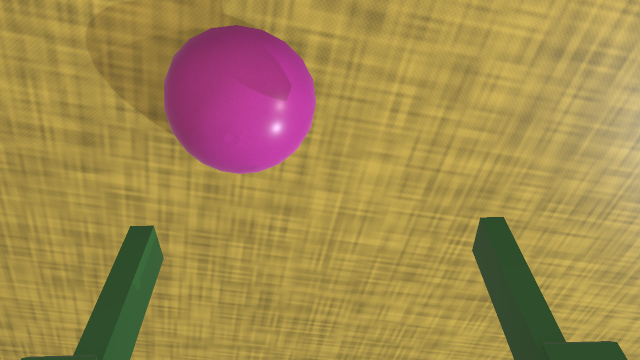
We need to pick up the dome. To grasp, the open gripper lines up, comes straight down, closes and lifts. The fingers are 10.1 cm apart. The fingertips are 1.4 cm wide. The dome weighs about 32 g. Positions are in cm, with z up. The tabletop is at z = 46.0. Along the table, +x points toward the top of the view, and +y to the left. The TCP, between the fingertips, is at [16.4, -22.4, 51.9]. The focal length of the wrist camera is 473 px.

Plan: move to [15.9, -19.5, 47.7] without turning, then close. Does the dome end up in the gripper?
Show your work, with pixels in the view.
Open fingertips: [114, 174] and [368, 168]
Their height above the table: 1.7 cm
Way in: clear.
The fingers overlap it by 0.8 cm from their tips.
They meet a corner or a slope.
That's too steep for friction to hold.
Answer: No

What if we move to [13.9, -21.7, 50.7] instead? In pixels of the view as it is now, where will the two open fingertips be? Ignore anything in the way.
[161, 263] and [431, 256]

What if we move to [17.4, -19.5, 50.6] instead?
[73, 189] and [379, 182]
